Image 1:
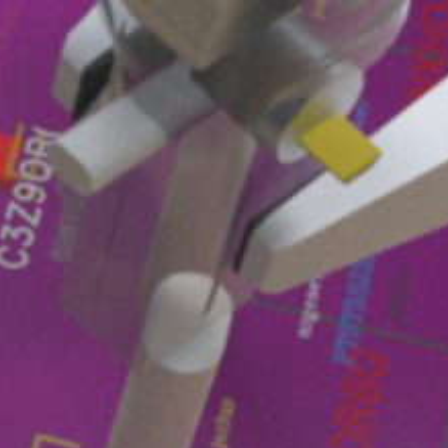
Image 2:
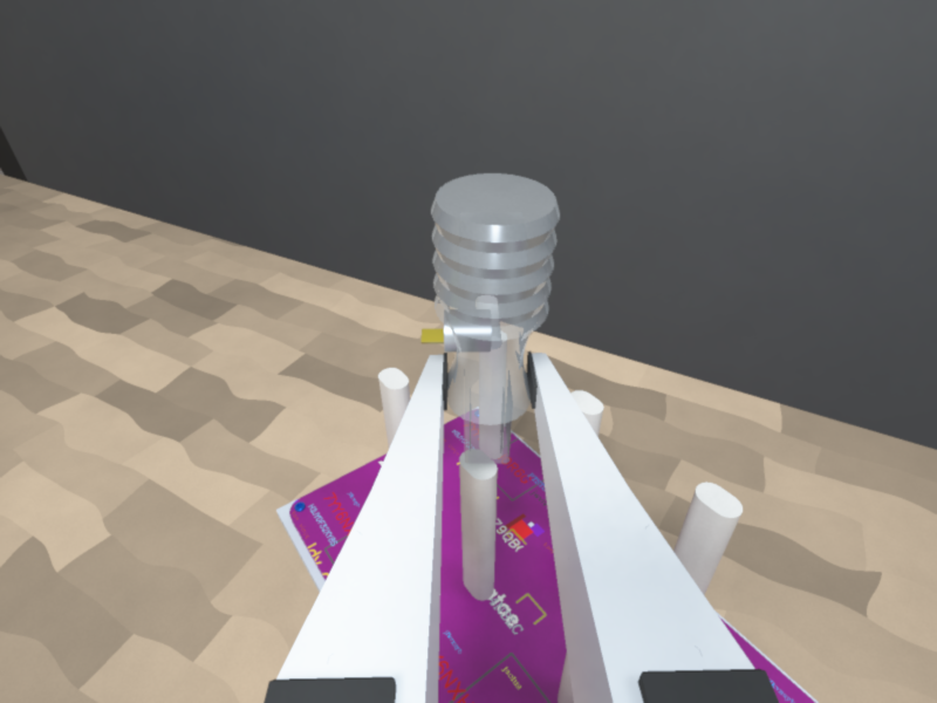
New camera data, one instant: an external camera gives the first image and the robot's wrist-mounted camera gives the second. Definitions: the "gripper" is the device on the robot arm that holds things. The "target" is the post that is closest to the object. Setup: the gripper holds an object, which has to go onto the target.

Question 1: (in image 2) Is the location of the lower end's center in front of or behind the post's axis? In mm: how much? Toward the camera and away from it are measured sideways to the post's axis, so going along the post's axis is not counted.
behind, 4 mm
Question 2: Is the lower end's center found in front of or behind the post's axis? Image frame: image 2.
behind
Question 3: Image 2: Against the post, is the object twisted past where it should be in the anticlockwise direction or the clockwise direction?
clockwise
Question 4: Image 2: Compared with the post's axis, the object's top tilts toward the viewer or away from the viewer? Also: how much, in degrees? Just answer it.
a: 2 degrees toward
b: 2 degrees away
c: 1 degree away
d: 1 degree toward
a
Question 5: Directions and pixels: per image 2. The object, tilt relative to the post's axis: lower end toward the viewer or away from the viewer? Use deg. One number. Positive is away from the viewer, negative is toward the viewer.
2
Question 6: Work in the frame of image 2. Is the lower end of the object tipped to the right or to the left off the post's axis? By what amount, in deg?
left, 1 degree
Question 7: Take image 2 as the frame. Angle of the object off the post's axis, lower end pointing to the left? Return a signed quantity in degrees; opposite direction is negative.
1
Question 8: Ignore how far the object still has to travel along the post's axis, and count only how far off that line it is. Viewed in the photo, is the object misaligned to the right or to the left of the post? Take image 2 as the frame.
Right
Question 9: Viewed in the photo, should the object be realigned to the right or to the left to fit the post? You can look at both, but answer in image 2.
Left
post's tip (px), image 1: x=188, y=322
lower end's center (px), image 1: x=154, y=298
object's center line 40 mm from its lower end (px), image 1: x=226, y=61
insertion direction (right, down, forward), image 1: [-0.02, 0.47, 0.88]
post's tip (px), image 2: x=478, y=463
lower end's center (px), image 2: x=485, y=441
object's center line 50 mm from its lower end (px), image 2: x=491, y=309
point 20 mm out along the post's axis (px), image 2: x=478, y=417
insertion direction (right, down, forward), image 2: [0.01, 0.80, 0.60]
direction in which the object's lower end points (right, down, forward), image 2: [-0.01, 0.79, 0.62]
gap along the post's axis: 6 mm
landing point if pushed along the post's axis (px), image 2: x=485, y=453
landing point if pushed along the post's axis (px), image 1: x=145, y=326
